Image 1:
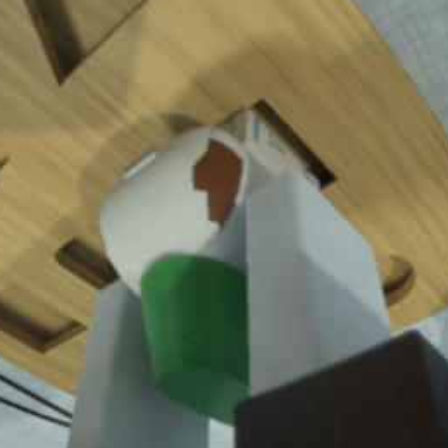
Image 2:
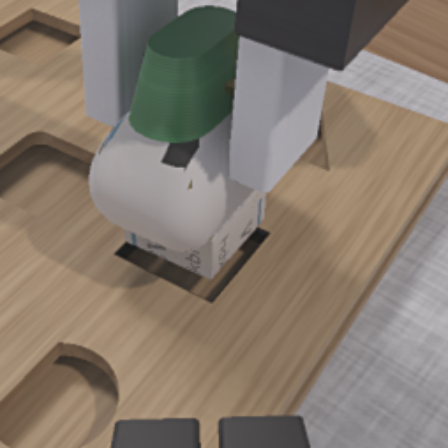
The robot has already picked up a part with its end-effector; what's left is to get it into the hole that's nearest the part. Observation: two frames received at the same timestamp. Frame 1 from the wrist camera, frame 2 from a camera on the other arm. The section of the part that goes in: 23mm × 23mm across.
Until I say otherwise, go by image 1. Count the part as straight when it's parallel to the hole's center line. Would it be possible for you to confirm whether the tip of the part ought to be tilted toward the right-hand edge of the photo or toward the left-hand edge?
It ought to be tilted toward the left-hand edge.

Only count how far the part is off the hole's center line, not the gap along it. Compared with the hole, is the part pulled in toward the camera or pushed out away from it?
Pulled in

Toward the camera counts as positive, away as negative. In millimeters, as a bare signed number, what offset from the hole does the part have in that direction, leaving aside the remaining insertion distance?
1.2

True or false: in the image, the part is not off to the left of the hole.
False

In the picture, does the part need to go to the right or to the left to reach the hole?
It needs to go to the right.
